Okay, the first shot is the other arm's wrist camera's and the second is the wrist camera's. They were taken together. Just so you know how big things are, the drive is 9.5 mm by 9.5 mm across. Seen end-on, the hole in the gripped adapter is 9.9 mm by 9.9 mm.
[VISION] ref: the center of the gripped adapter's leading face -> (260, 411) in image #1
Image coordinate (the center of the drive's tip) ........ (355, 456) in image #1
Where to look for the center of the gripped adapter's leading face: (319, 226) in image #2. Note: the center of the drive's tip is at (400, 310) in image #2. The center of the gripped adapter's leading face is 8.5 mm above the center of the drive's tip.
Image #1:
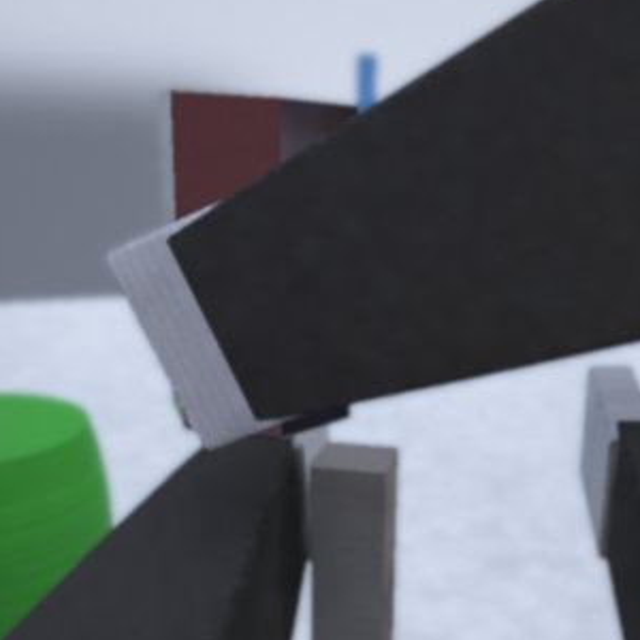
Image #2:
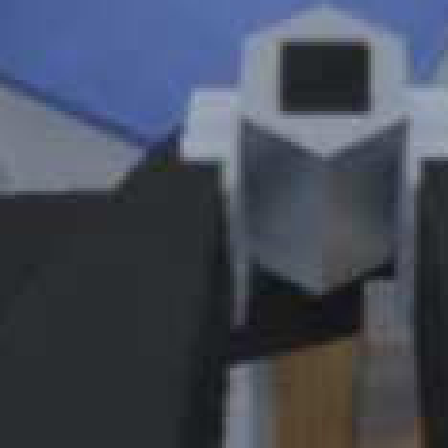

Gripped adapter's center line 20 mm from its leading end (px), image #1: (258, 225)
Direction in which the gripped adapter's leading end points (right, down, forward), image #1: [-0.06, 0.94, 0.32]
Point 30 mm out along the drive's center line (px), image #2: (417, 191)
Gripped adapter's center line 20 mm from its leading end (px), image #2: (322, 140)
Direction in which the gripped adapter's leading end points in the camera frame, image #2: [-0.02, 0.52, 0.85]
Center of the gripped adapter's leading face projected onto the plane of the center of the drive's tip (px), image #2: (320, 257)
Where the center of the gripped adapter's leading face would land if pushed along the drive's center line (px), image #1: (262, 482)
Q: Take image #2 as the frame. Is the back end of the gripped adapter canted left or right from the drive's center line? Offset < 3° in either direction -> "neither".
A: neither
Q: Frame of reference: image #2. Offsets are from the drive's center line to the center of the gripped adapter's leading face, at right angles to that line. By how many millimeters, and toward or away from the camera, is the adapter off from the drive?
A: 7.4 mm away from the camera.
